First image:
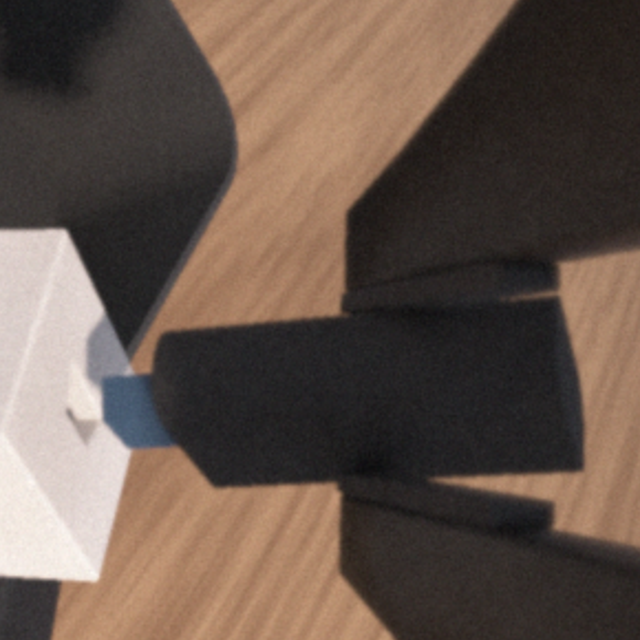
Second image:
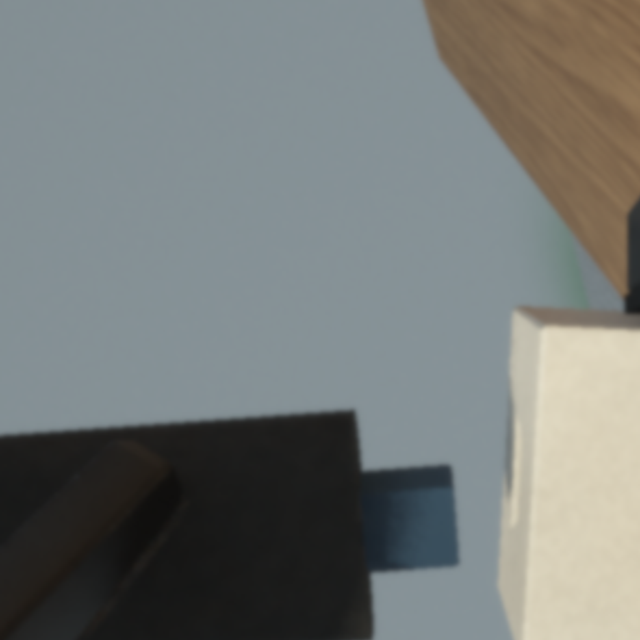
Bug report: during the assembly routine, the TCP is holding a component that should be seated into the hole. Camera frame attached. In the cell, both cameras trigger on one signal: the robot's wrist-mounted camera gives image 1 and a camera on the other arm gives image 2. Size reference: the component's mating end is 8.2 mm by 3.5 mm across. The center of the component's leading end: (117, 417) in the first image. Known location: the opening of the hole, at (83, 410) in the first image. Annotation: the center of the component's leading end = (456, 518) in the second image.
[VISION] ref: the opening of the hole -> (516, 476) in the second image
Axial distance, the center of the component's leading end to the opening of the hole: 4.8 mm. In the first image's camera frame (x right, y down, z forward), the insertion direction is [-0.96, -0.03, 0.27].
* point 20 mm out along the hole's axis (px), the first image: (298, 416)
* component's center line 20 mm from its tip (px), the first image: (339, 403)
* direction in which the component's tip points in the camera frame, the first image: [-0.94, 0.06, 0.35]
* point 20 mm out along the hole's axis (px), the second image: (262, 468)
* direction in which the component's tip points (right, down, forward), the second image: [1.00, -0.08, 0.06]
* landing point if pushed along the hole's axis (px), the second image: (518, 520)
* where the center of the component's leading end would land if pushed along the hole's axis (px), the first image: (65, 416)

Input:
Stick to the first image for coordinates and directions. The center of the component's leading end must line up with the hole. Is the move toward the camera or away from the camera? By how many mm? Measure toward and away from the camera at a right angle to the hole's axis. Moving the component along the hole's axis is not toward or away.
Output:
4 mm away

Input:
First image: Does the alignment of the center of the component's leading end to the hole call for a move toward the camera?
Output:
no

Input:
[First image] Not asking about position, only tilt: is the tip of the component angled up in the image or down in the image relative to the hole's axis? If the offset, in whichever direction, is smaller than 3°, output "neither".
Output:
down

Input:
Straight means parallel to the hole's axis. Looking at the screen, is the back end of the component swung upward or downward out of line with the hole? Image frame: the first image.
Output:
upward

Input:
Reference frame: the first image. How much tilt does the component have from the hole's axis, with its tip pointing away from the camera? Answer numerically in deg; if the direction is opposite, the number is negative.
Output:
5

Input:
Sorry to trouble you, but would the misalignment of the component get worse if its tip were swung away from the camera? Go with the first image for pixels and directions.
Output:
Yes

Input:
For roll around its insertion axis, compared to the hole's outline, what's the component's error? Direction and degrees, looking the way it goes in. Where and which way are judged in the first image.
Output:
Counterclockwise 5°
